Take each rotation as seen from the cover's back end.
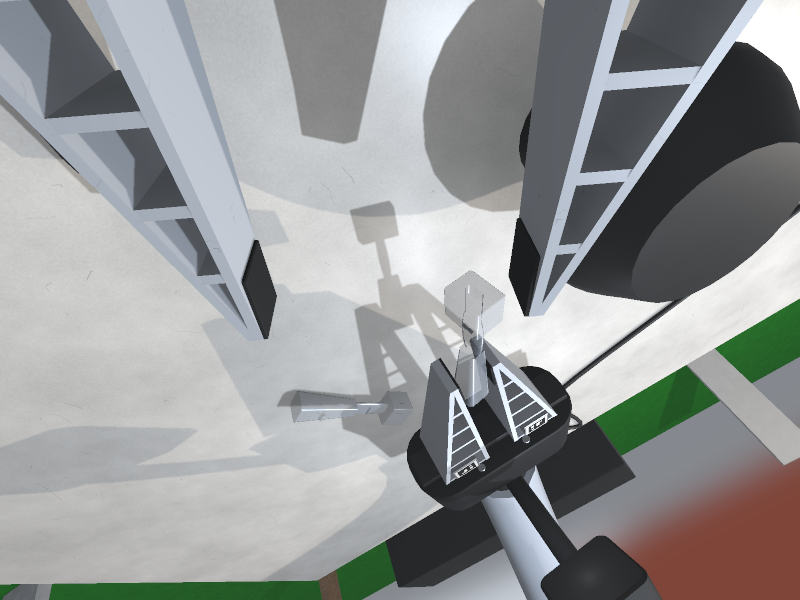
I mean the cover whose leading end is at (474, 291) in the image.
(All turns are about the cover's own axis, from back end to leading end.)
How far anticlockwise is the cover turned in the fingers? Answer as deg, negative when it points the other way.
-12

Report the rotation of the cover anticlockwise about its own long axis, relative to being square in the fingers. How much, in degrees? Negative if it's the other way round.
-12
